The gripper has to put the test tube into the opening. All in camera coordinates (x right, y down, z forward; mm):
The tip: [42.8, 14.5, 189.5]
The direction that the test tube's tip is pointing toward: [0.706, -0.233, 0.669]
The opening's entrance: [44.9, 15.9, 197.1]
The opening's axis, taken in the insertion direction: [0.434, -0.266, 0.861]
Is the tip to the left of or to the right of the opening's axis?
Right

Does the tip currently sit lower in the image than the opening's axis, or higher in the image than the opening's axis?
Higher

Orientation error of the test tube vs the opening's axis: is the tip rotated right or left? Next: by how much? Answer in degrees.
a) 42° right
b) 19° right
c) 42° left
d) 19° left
b
